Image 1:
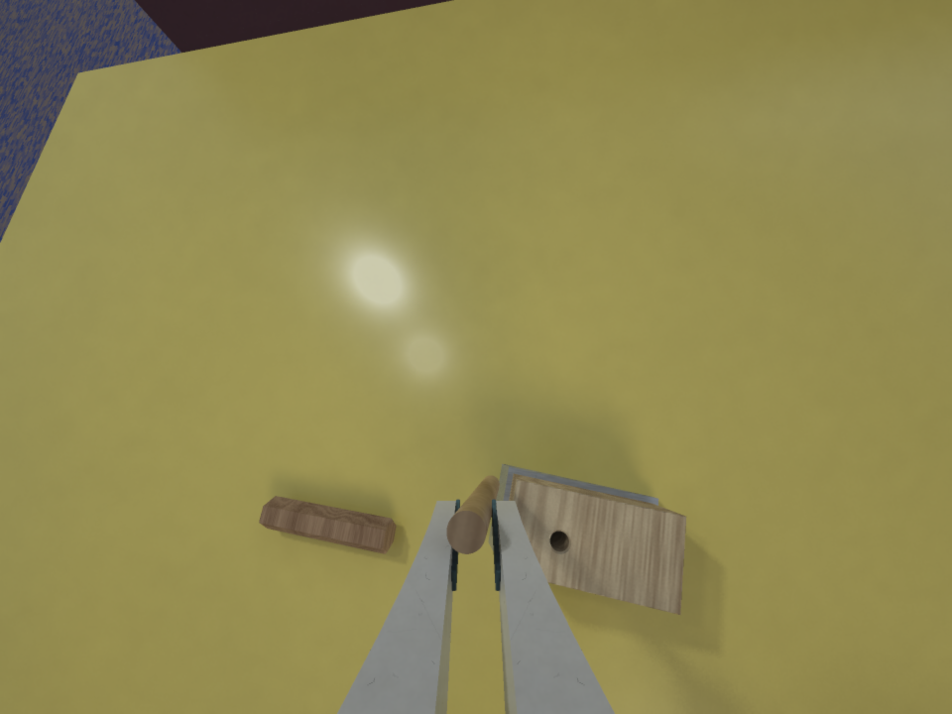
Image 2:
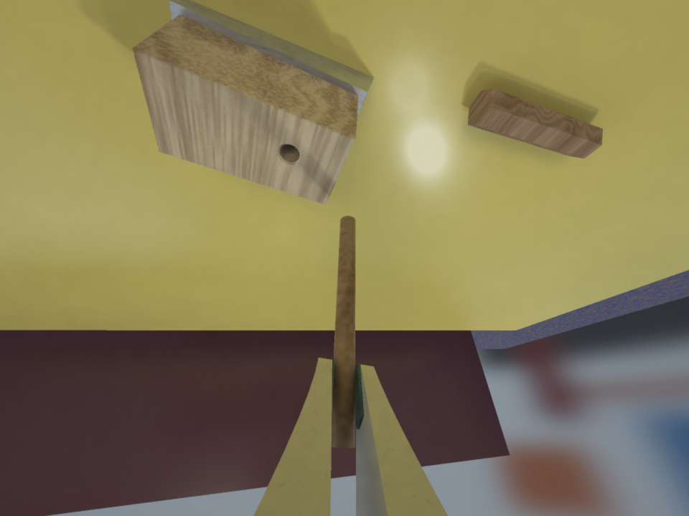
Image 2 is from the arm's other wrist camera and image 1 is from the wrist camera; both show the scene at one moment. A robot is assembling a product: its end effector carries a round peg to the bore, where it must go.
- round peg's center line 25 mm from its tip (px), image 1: x=486, y=493
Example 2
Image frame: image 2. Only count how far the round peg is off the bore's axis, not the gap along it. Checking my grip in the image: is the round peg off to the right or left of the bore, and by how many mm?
Right, 25.3 mm
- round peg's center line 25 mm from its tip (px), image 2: x=346, y=275
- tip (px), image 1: x=490, y=484
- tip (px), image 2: x=347, y=221
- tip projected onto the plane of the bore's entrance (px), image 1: x=491, y=482
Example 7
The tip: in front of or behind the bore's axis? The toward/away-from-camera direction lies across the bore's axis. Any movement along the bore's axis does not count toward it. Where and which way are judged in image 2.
behind
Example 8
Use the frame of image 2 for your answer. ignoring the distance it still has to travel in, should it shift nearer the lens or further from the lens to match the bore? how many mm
nearer the lens, 19.4 mm
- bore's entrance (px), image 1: x=559, y=541
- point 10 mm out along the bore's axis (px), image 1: x=565, y=549
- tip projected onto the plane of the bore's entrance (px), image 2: x=348, y=207
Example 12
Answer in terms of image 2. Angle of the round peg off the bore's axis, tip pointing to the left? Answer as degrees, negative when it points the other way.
+2
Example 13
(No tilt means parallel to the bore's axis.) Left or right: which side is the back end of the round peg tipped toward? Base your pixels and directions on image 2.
Right
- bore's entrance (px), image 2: x=289, y=154
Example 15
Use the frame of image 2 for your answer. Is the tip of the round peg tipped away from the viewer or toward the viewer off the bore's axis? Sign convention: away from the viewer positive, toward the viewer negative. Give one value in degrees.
0
